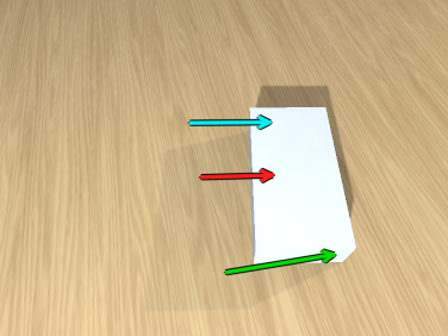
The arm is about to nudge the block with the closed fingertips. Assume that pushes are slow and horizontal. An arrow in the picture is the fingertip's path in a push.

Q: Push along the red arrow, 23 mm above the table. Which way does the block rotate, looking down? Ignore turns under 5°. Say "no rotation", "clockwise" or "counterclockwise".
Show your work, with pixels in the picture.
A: The push goes from (201, 177) to (271, 175).
In the picture, it goes mostly right.
The center of mass is at (292, 179). Projected to the push's height, it's at (293, 174).
The push's line passes through the center of mass.
Pushing right, through the center of mass, slides it with almost no turn.
Answer: no rotation
